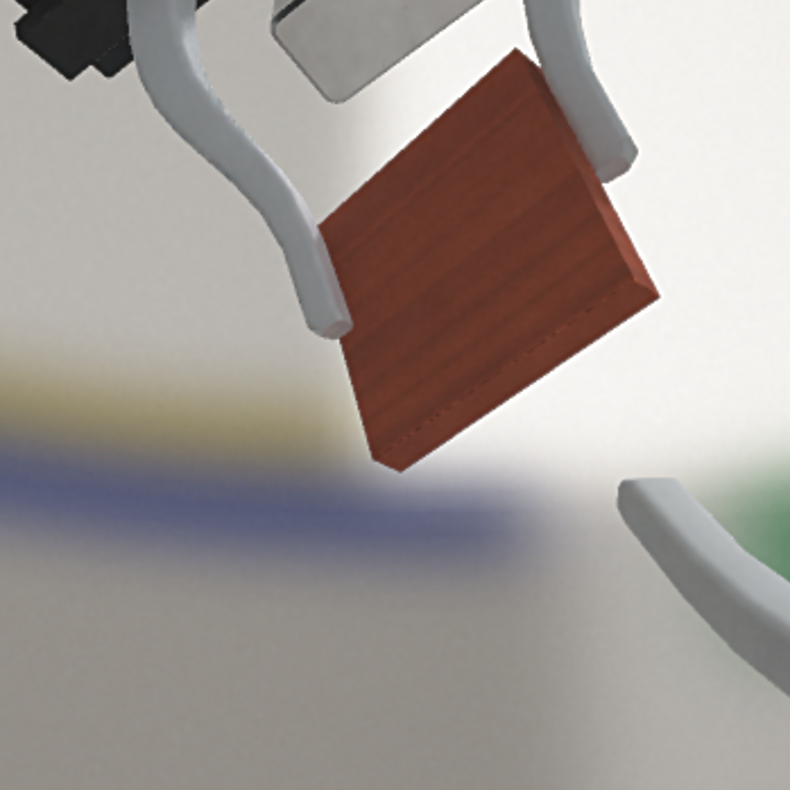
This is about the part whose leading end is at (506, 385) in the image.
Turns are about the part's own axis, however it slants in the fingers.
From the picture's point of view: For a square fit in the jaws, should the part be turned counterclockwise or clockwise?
clockwise

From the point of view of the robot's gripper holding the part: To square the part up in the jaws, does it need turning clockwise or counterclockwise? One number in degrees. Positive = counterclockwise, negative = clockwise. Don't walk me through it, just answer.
12

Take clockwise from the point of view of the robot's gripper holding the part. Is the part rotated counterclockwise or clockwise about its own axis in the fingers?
clockwise

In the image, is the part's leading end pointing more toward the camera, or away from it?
toward

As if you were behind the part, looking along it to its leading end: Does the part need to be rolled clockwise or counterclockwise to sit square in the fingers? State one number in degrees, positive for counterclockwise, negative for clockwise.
12
